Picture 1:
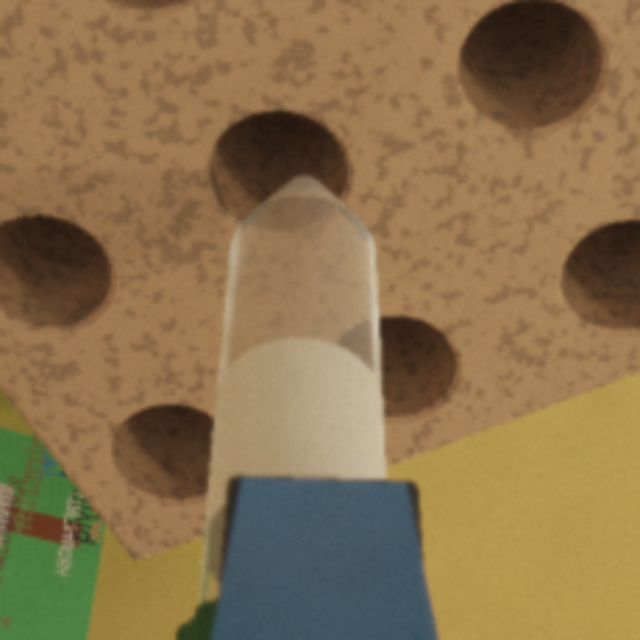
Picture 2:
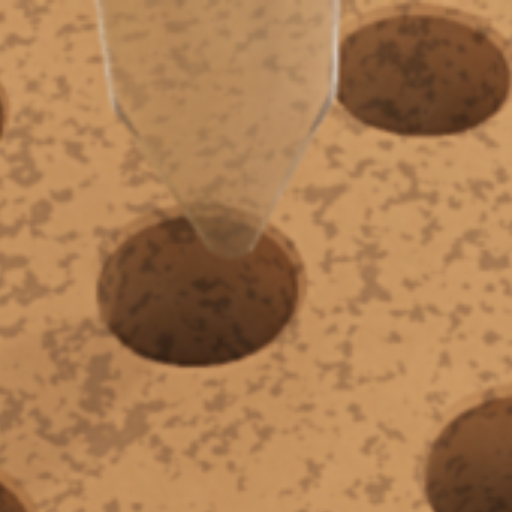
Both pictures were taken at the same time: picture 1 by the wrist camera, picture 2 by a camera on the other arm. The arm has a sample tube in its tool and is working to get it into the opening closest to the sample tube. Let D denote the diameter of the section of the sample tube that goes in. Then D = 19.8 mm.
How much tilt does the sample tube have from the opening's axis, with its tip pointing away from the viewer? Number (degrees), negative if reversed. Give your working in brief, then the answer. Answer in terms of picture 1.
Tip at [304, 190]
50 mm back along its center line: [299, 404]
If it were straight, that would be at [299, 404]
The difference has a component of 0.0 px toward the viewer
At about 6.54 px/mm, that's 0.0 / 6.54 = 0.0 mm
Its rear end leans asin(0.0 / 50) = 0° that way
=> 0
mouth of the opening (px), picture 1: [278, 175]
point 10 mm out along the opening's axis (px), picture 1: [276, 211]
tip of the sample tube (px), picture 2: [230, 239]
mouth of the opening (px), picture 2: [197, 282]
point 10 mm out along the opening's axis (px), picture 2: [190, 204]
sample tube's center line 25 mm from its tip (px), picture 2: [218, 4]
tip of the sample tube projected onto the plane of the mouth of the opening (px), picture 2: [232, 270]
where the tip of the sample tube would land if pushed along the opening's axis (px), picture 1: [304, 176]
